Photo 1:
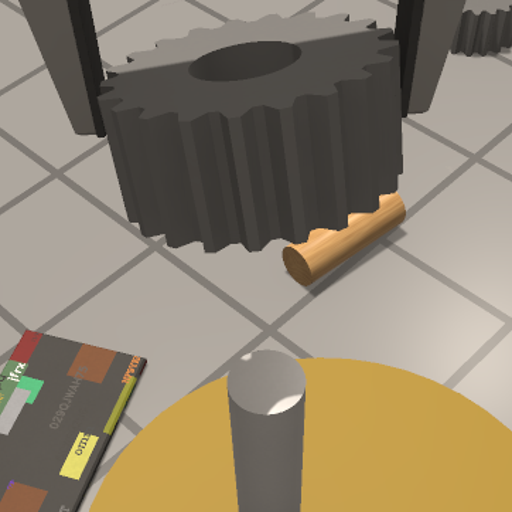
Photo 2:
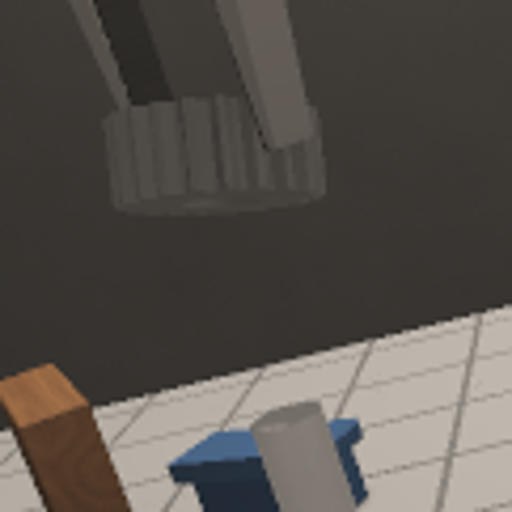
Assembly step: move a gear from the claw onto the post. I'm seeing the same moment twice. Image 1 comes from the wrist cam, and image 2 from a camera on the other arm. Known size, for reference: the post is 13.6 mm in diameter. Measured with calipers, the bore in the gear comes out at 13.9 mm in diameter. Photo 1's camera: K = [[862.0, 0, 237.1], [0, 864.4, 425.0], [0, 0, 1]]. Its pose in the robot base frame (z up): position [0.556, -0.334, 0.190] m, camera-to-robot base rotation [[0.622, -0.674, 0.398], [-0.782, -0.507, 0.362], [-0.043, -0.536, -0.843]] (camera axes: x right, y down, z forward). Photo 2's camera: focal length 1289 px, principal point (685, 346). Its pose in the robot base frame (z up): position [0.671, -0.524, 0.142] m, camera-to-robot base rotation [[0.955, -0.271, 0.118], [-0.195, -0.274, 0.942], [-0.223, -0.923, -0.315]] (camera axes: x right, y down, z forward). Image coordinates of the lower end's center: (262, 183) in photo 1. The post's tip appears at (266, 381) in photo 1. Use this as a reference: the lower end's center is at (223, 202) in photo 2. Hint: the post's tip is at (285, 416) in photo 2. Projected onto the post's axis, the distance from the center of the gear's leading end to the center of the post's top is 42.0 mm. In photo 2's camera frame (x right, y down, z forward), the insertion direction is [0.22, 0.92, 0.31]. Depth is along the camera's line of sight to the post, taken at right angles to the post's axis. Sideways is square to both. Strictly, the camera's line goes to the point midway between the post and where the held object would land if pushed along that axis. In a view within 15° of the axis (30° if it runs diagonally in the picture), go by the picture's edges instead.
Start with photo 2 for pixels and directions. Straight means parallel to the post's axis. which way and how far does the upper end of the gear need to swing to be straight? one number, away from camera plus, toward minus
-14°
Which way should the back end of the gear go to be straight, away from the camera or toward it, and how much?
Toward the camera, 14 degrees.
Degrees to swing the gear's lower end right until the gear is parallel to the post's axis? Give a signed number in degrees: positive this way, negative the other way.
12
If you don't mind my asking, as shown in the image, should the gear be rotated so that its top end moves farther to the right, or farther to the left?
Its top end should move 12° farther to the left.
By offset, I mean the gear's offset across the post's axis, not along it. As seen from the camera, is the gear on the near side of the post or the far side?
far
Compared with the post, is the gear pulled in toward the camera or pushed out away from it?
Pushed out
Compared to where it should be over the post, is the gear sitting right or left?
right
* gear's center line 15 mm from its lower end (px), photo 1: (245, 67)
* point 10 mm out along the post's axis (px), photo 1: (265, 345)
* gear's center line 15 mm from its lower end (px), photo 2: (213, 120)
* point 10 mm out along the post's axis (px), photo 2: (268, 368)
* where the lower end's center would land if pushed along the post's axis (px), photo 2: (296, 411)
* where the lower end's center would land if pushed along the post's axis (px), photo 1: (266, 370)
